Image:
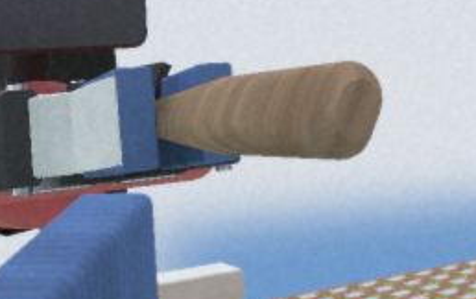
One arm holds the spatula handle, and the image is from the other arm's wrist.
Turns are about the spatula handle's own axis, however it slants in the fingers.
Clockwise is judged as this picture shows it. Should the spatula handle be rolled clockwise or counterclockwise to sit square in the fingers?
Counterclockwise
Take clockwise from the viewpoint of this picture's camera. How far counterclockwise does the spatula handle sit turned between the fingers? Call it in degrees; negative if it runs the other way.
-27
